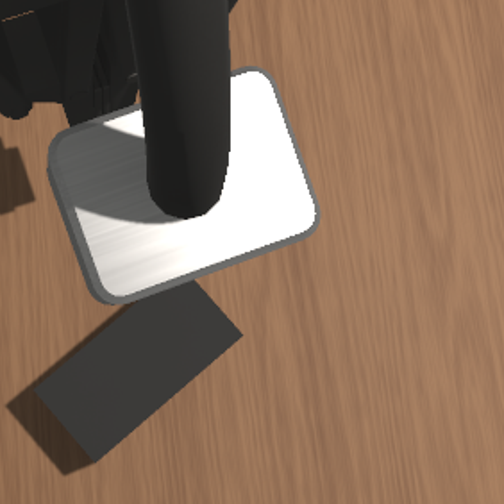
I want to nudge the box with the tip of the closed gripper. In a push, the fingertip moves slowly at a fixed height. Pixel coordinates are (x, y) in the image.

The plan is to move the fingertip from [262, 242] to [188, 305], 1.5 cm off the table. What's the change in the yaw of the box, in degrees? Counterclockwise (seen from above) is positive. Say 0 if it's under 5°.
0
